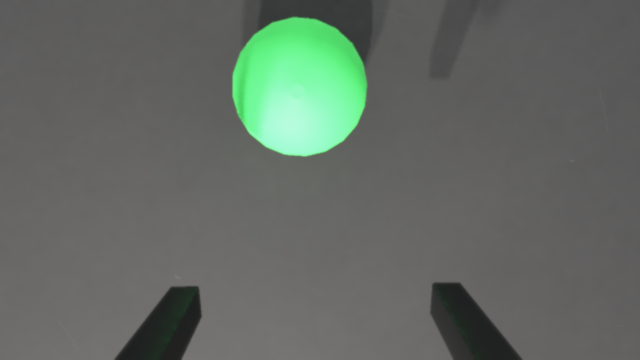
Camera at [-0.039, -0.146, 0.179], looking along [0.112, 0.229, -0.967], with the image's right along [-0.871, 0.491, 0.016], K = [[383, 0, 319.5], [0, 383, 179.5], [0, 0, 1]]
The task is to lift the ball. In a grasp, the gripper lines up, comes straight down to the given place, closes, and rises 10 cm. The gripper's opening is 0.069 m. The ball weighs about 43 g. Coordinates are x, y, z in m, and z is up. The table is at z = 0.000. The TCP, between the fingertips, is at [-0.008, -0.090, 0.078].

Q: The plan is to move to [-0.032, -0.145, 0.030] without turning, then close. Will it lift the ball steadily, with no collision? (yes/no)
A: yes

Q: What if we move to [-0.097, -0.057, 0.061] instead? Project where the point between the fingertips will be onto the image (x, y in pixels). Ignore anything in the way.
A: [595, 231]

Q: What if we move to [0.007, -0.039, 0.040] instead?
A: [343, 357]

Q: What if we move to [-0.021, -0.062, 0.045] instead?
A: [380, 293]
